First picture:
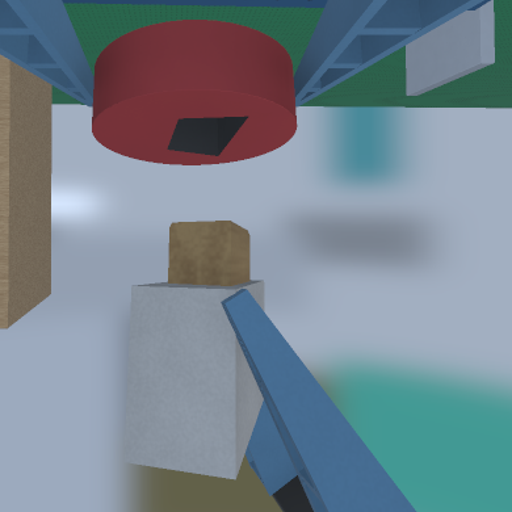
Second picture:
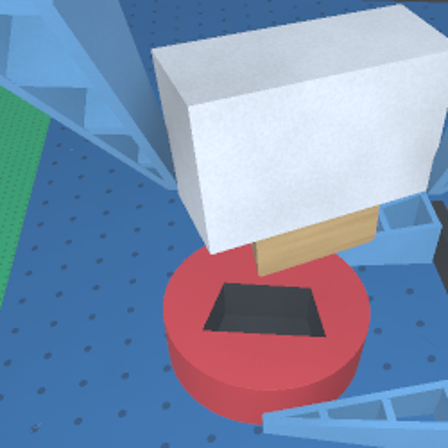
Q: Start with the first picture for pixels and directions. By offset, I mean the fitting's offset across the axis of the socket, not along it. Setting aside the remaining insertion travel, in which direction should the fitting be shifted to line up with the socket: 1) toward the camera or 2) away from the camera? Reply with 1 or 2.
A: 2
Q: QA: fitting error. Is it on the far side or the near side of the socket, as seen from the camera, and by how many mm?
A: Near side, 9 mm
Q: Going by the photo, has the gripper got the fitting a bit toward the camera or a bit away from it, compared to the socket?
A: A bit toward the camera, 9 mm.
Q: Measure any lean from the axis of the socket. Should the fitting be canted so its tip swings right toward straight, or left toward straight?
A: Left
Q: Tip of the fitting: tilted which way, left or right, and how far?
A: 2° to the right
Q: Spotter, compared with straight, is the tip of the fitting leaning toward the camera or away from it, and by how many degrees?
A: Toward the camera, 4°
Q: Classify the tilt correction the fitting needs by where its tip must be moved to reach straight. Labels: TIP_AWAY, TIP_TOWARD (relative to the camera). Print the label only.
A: TIP_AWAY
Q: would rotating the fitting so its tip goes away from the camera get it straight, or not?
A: yes
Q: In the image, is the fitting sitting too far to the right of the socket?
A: Yes
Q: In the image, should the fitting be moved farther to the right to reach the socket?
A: No
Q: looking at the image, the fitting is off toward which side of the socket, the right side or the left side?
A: the right side
